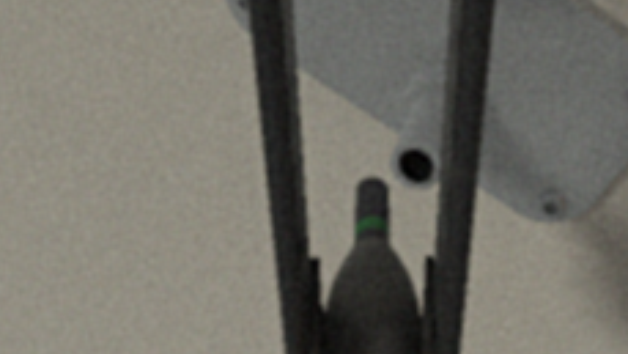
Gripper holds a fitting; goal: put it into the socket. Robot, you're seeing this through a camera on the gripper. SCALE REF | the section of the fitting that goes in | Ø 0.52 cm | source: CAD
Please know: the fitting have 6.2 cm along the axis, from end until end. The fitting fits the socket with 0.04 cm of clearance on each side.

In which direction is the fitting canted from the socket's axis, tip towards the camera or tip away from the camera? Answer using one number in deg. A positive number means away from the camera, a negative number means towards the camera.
-5
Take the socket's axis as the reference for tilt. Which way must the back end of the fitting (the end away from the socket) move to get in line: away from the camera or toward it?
Toward it
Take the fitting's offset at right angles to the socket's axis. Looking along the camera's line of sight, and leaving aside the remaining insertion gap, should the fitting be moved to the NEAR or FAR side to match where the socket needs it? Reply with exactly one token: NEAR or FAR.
FAR
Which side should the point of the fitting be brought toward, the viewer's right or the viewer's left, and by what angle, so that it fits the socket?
The viewer's right, 18°
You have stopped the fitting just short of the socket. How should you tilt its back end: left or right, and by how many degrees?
Left, 18°
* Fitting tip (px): (372, 188)
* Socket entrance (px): (415, 166)
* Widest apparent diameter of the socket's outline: 39 px
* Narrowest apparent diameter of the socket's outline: 34 px
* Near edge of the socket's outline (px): (423, 150)
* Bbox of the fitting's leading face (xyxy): [356, 176, 387, 200]
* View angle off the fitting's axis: 44 degrees
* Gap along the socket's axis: 12 mm
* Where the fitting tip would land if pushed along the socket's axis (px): (393, 143)
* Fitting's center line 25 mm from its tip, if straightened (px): (323, 294)
